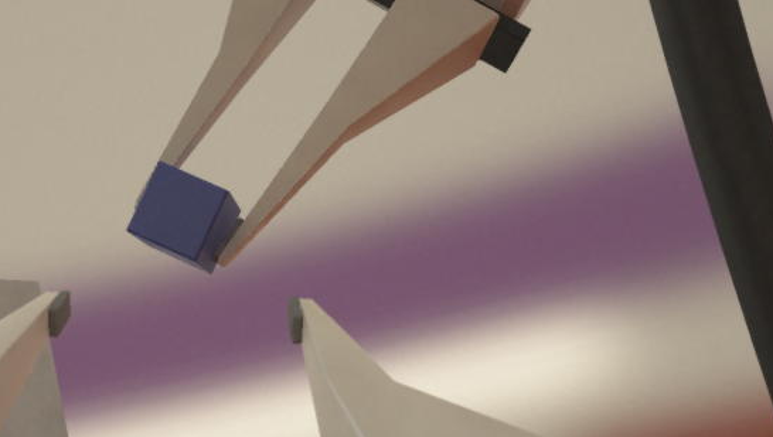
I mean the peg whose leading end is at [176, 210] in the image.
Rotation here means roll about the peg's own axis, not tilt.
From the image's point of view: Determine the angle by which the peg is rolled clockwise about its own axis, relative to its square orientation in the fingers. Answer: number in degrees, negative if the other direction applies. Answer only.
-7

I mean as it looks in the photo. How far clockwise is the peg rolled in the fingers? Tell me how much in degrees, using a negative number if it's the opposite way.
-7

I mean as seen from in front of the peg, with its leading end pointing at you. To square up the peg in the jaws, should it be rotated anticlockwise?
no

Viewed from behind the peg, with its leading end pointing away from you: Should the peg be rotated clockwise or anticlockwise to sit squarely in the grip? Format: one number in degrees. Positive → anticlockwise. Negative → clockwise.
7
